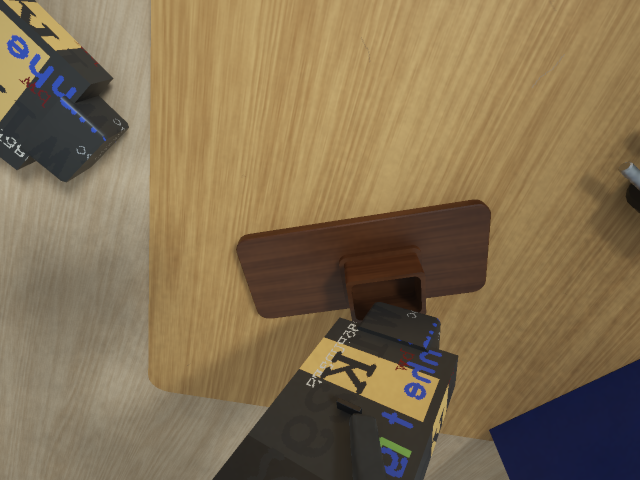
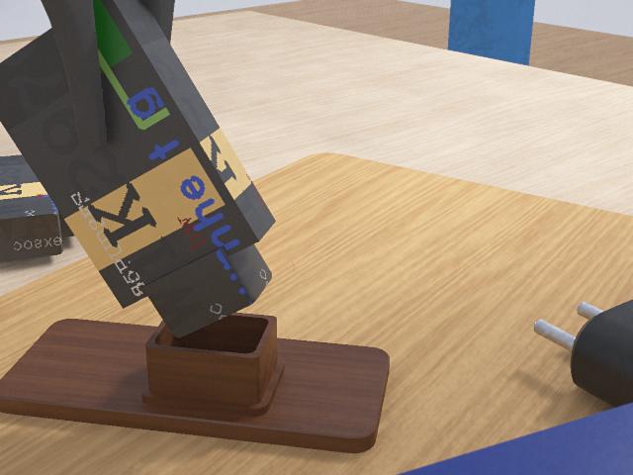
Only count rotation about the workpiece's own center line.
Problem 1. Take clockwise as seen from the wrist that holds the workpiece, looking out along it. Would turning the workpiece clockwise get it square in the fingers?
Yes

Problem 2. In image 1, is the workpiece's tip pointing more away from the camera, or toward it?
Away

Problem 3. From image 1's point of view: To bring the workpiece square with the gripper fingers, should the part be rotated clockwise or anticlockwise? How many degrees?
Clockwise, 19 degrees
